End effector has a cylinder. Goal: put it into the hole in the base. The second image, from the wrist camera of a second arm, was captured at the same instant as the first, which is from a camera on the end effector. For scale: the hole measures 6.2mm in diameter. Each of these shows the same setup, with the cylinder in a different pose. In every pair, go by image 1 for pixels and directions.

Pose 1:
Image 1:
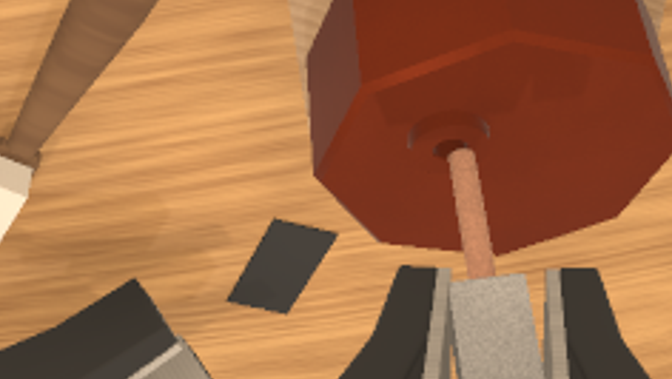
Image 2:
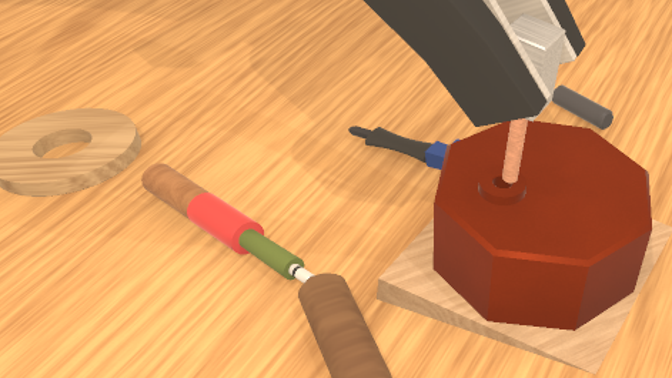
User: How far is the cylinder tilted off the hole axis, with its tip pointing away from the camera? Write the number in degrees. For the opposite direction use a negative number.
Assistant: -2.5
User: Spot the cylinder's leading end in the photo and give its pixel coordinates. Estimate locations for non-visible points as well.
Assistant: (461,154)
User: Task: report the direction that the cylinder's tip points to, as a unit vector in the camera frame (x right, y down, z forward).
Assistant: [-0.10, -0.77, 0.63]
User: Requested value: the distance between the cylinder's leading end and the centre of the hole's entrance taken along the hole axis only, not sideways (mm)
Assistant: 0.2 mm

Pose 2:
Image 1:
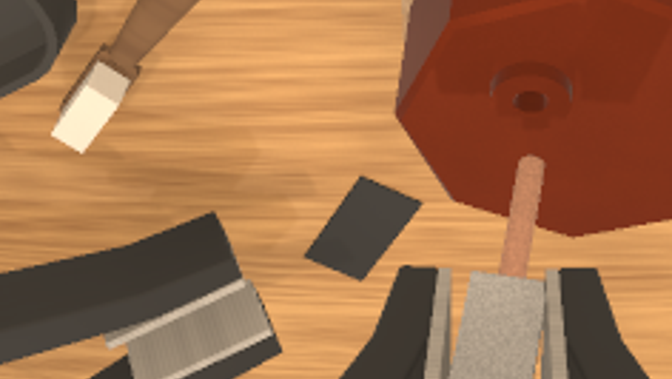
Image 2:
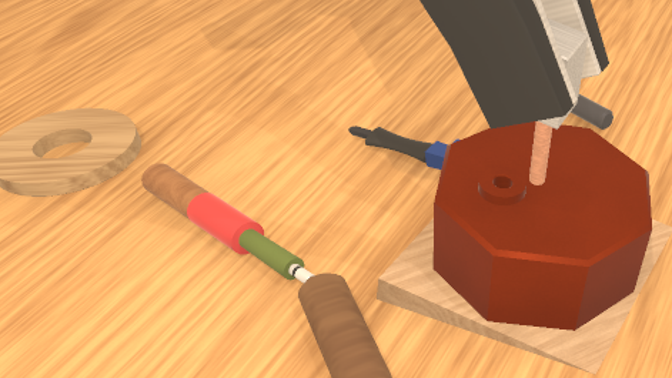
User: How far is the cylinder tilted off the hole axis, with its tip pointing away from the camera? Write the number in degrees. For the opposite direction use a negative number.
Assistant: -1.7
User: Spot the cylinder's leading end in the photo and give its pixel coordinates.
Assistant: (532,161)
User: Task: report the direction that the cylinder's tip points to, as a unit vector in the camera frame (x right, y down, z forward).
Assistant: [0.22, -0.72, 0.66]
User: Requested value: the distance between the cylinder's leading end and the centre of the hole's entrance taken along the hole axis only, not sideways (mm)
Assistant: 4.9 mm

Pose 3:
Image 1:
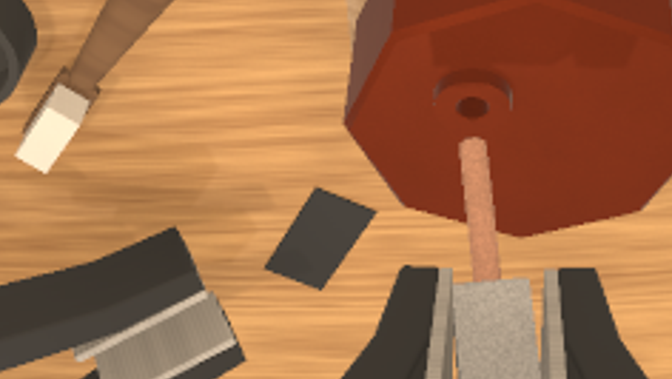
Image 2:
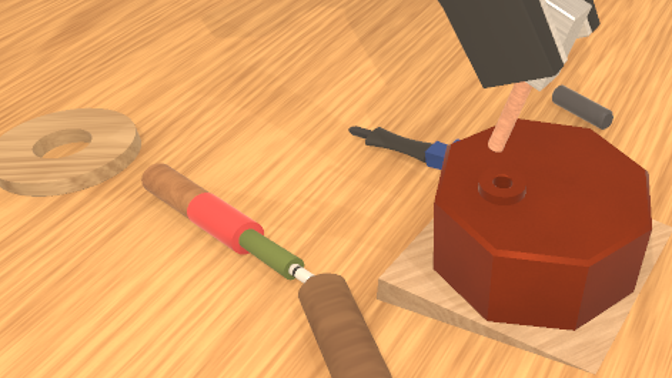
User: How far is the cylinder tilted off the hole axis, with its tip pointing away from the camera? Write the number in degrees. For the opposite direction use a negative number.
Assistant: -14.1
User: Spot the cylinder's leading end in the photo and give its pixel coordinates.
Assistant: (472,142)
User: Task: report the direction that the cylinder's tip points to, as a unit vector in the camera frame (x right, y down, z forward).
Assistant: [-0.06, -0.85, 0.53]
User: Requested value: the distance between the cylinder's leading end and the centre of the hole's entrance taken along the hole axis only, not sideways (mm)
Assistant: 11.7 mm

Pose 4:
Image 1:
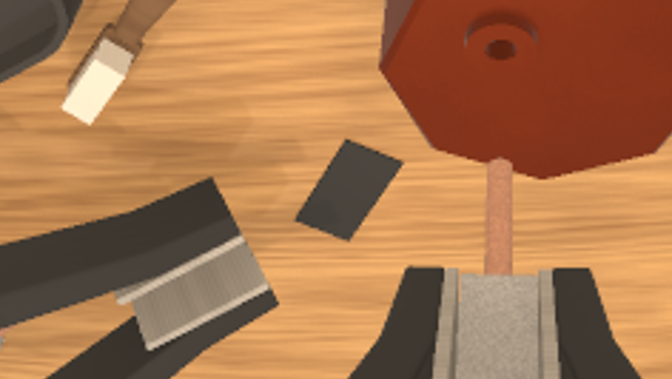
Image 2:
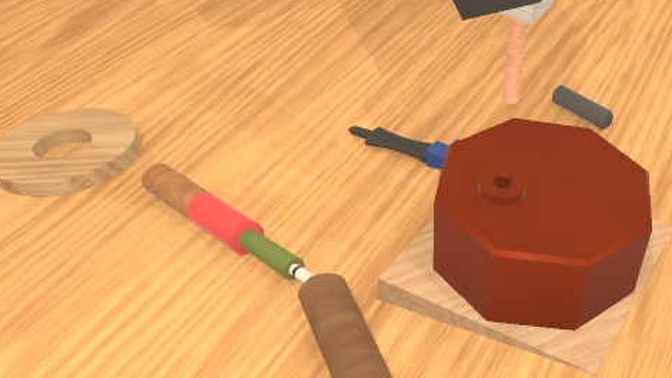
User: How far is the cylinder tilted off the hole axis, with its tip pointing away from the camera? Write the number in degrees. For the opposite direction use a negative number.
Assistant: 0.0
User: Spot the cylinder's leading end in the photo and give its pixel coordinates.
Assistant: (499,165)
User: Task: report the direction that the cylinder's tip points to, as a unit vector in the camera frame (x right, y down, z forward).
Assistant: [0.08, -0.70, 0.71]
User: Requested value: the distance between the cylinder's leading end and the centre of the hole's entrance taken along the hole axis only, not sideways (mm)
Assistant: 30.7 mm
